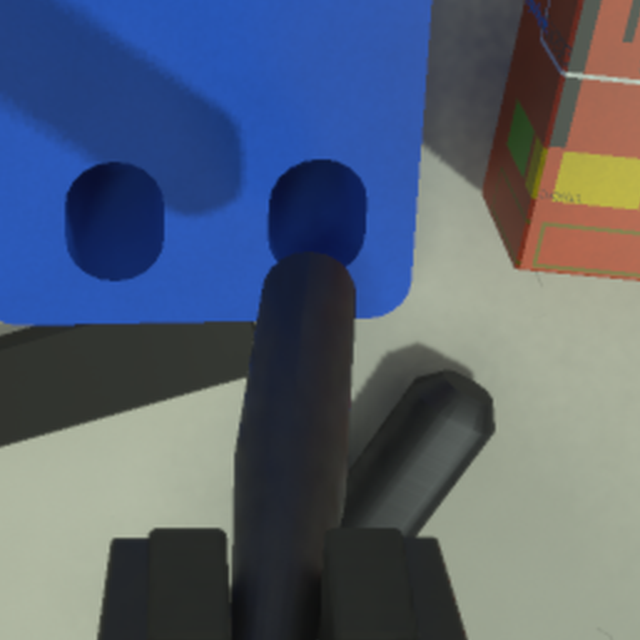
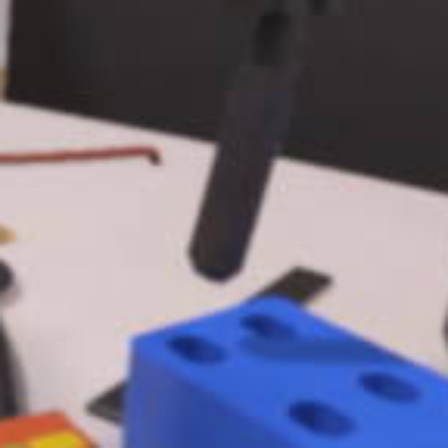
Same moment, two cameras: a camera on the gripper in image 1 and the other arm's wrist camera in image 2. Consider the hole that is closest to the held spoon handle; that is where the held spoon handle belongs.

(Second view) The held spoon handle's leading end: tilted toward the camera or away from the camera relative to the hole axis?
toward
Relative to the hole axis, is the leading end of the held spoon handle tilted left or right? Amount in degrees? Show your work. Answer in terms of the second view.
Leading end at [210, 276]
50 mm back along its center line: [266, 82]
If it were straight, that would be at [232, 77]
The difference has a component of 34.1 px right
At about 4.24 px/mm, that's 34.1 / 4.24 = 8.0 mm
Its back end leans asin(8.0 / 50) = 9° that way, so its leading end points left
Final answer: 9° left
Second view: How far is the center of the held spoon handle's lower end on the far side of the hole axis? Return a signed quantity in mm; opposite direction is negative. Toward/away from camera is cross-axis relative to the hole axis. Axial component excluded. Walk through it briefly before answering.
The second view: leading end at [210, 276], hole at [197, 349]
The first view: leading end at [309, 298], hole at [317, 219]
Let g be the gap along the axis, d the offset away from the second view's camera, and s the offset to the right in the second view
s ≈ 0.9 mm
In the second view it looks 18.3 mm out along the axis: 0.9 g + 0.44 d = 18.3
In the first view it looks -3.3 mm across the axis (right is positive): -0.88 d - 0.48 s = -3.3
Solving: g = 18.7 mm, d = 3.3 mm
Final answer: 3.3
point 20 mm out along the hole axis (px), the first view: [335, 291]
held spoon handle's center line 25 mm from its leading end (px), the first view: [299, 389]
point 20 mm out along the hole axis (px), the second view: [206, 276]
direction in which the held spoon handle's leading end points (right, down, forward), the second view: [-0.26, 0.93, 0.28]
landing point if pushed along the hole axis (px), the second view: [202, 344]
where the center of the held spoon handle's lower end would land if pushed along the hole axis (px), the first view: [294, 230]
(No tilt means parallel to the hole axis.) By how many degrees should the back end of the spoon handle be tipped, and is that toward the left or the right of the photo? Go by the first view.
8°, toward the right.
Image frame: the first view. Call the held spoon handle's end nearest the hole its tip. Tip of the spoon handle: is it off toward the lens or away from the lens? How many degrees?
Away from the lens, 6°
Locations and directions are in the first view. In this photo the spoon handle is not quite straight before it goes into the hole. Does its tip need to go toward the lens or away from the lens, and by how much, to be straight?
Toward the lens, 6°
